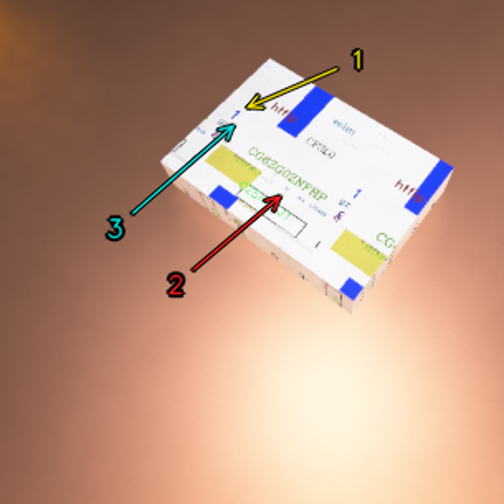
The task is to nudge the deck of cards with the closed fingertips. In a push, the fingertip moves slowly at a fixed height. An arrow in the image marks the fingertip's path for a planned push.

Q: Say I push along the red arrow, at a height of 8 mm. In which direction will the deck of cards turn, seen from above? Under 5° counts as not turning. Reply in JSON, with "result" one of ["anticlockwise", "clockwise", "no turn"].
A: {"result": "no turn"}
